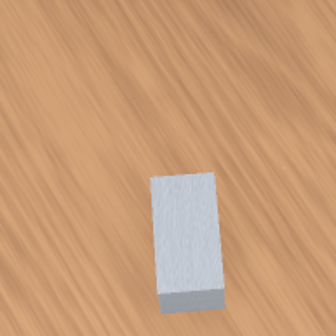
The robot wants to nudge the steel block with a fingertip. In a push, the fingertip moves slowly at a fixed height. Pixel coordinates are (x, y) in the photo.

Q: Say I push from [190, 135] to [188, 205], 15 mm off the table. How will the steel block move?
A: It slides along with almost no turn.
